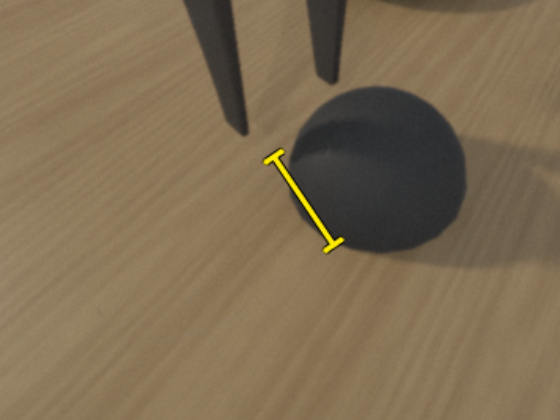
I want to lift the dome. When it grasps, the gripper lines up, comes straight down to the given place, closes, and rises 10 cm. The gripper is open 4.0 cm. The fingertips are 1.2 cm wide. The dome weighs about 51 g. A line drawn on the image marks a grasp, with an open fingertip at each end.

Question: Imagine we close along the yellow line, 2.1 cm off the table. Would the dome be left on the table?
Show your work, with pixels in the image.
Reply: Open fingertips: (273, 156) and (333, 245)
Way in: clear.
Between the pads: nothing. They close 0.4 cm to the side of it.
Answer: Yes
